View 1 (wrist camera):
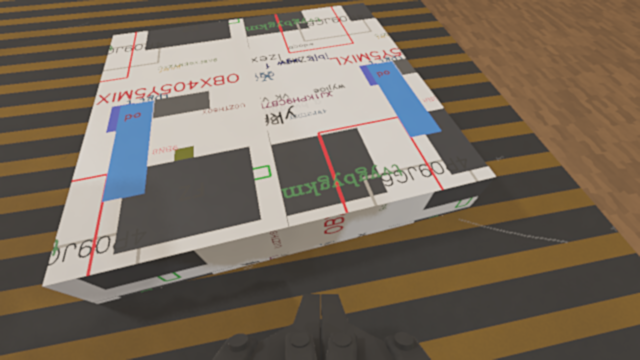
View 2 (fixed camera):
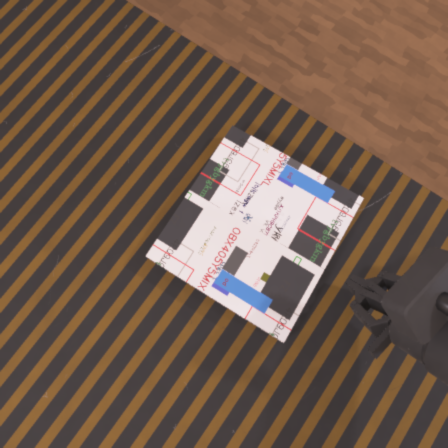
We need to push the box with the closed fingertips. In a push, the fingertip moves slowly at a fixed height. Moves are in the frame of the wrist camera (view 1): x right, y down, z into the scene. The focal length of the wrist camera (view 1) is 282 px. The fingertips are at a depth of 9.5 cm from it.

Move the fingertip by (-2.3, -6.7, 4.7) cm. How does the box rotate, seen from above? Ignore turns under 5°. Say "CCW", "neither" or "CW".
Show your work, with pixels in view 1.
The push goes from (320, 318) to (275, 139).
In view 1, it goes mostly up.
The center of mass is at (267, 111). Projected to the push's height, it's at (265, 102).
The push's line passes through the center of mass.
Pushing up, through the center of mass, slides it with almost no turn.
Answer: neither
